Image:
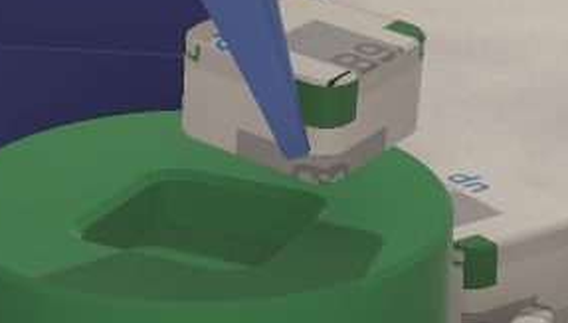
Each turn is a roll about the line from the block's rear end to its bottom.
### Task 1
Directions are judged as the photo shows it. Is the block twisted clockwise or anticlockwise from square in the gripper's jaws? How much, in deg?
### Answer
30.4° clockwise
